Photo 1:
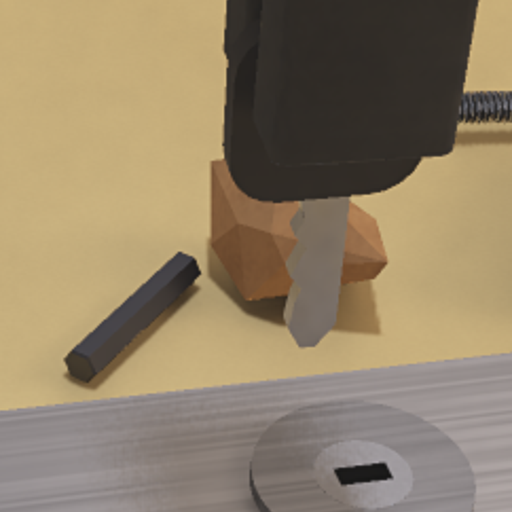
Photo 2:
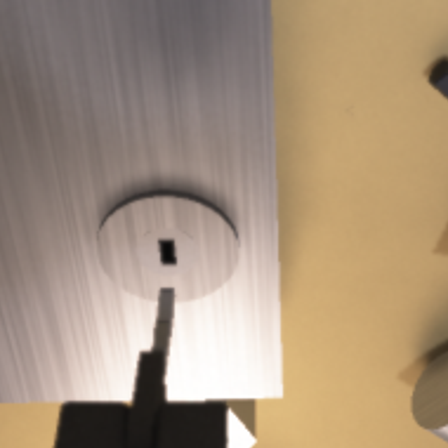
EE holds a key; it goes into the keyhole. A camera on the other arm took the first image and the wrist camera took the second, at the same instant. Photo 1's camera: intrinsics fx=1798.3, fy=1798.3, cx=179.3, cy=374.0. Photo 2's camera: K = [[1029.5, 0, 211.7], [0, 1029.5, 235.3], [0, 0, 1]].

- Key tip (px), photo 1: (304, 340)
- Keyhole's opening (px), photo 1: (363, 474)
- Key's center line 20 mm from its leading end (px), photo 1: (319, 196)
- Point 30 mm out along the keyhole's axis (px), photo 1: (399, 273)
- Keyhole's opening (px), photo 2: (167, 252)
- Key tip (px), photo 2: (168, 291)
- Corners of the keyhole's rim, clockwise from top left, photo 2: (158, 239), (174, 238), (177, 265), (161, 265)
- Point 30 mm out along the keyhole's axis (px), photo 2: (156, 372)
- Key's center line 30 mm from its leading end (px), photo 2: (149, 428)
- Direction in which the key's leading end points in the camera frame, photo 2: [0.06, -0.62, 0.78]
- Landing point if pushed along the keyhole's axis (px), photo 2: (174, 215)
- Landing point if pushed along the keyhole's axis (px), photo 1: (286, 471)

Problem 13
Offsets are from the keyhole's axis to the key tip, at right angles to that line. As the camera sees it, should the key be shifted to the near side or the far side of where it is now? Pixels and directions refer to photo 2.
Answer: the far side

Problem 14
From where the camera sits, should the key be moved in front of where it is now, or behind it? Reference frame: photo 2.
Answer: behind

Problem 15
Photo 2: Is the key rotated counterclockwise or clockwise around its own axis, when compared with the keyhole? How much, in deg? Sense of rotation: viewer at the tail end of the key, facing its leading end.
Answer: Clockwise, 3°

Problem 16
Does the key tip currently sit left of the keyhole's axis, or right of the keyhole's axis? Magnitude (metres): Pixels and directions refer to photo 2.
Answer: Right, 0.0007 m

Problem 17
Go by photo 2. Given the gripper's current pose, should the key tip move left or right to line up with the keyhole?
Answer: Left

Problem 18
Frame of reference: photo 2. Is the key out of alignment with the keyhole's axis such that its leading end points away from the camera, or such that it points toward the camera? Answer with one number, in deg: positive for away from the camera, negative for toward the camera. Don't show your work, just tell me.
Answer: 2

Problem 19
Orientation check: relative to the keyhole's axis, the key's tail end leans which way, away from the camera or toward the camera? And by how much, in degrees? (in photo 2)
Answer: Toward, 2°

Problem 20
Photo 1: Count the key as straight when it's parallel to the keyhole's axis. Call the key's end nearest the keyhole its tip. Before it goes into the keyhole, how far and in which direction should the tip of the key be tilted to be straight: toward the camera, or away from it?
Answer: 2° toward the camera

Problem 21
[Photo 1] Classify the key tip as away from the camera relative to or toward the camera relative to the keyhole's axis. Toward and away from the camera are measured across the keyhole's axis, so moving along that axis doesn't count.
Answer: Toward

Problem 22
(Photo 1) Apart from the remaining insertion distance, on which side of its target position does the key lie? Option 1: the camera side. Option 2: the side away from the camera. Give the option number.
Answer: 1

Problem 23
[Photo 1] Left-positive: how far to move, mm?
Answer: -9.2 mm

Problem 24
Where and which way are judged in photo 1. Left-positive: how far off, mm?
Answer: 9.2 mm
